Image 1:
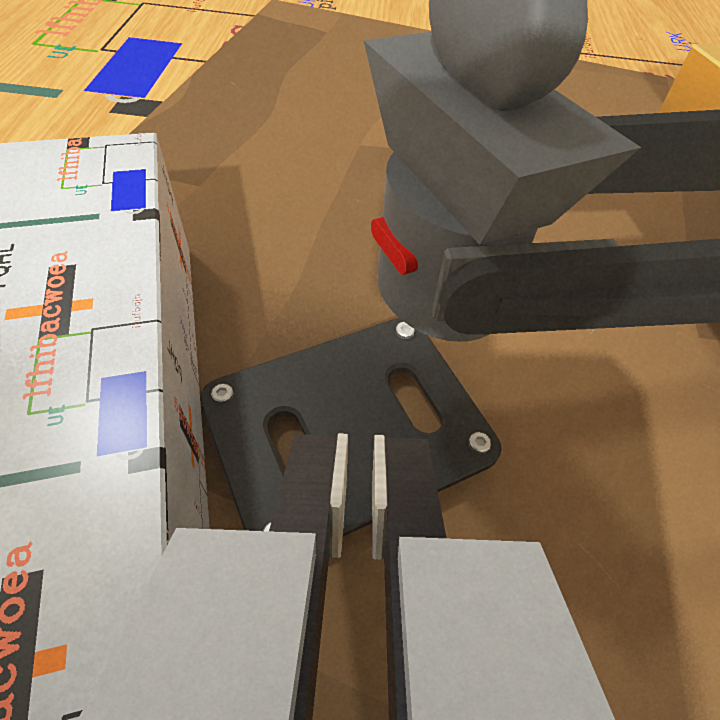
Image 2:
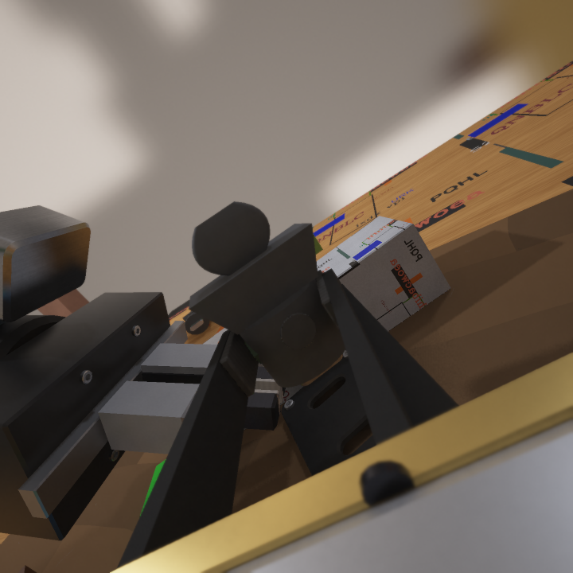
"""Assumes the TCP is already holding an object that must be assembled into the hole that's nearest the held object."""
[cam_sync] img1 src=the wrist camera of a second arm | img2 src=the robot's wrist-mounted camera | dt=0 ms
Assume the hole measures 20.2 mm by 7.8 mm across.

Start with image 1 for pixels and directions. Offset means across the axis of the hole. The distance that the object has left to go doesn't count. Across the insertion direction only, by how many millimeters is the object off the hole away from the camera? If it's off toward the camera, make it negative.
+2.8 mm
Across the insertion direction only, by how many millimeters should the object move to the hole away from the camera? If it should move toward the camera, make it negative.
-2.8 mm
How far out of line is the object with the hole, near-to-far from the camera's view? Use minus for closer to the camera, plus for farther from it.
+2.8 mm
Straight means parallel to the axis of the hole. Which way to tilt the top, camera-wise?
Toward the camera.
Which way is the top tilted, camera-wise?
Away from the camera.
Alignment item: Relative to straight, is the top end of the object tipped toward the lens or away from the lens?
The top end is tipped 2° away from the lens.
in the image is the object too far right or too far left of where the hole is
too far left
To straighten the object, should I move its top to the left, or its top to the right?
Top to the right
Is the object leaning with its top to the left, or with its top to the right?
Top to the left
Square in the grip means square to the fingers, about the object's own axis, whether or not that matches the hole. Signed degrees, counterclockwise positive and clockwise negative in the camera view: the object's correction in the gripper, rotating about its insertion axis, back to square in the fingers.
-17°
